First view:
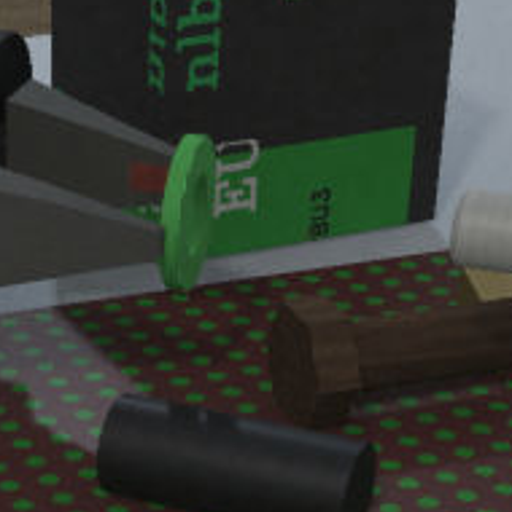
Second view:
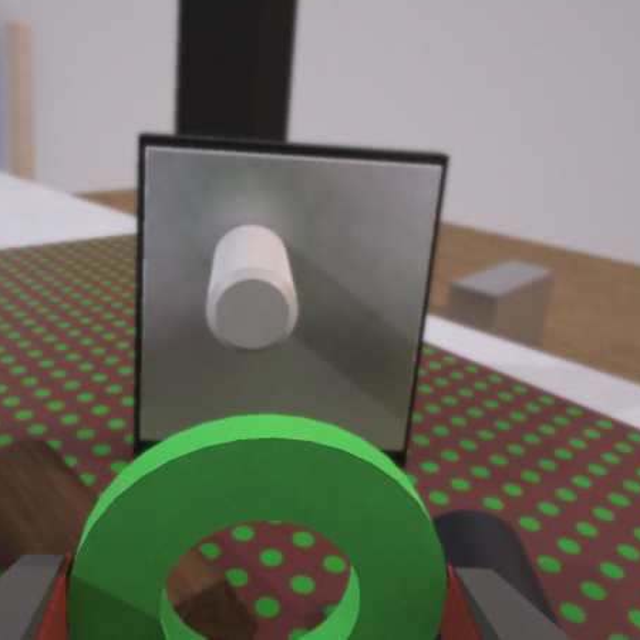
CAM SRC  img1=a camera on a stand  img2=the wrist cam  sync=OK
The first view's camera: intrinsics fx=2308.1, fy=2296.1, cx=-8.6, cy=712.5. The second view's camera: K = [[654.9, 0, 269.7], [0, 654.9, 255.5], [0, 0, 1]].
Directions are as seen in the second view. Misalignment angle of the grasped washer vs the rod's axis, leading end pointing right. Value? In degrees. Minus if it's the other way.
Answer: -2
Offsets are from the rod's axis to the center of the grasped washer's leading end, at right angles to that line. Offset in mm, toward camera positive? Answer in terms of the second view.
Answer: -5.7 mm
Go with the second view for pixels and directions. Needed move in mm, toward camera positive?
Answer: 5.7 mm
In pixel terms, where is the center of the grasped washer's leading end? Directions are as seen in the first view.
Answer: (197, 214)
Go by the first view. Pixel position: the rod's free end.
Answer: (456, 226)
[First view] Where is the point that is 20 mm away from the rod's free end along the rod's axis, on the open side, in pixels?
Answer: (378, 216)
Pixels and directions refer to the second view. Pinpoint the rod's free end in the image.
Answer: (252, 314)
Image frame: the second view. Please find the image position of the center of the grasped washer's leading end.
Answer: (258, 573)
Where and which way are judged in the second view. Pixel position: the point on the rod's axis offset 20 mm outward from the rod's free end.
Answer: (253, 353)
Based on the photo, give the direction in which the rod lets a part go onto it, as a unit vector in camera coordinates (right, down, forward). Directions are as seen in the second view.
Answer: [-0.04, -0.27, 0.96]
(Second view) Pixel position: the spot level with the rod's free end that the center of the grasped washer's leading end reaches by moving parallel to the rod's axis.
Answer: (252, 339)
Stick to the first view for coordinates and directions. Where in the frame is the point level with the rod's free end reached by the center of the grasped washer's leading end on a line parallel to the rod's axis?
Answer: (454, 248)
